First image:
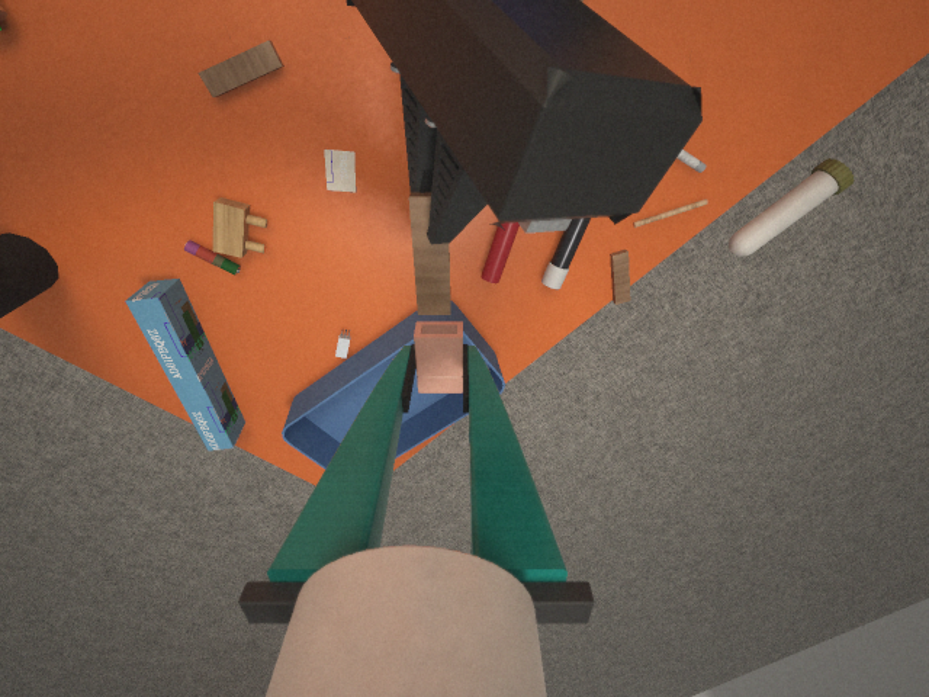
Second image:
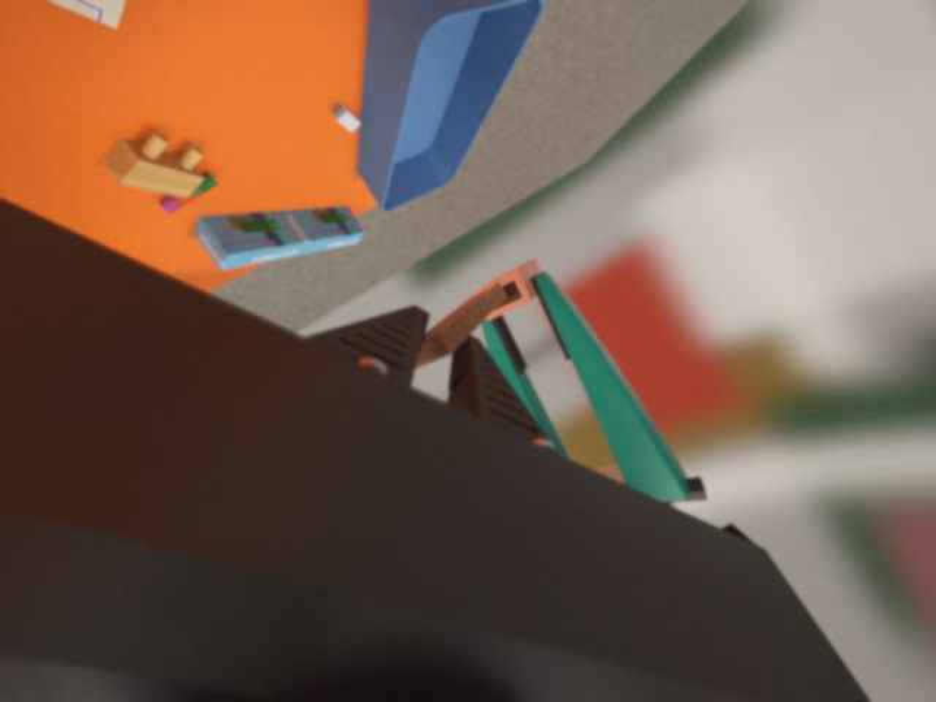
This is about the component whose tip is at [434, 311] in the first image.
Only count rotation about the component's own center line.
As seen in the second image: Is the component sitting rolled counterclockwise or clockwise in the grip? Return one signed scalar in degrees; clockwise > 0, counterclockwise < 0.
24
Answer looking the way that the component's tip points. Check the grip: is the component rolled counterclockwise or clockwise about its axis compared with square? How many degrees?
clockwise, 24°
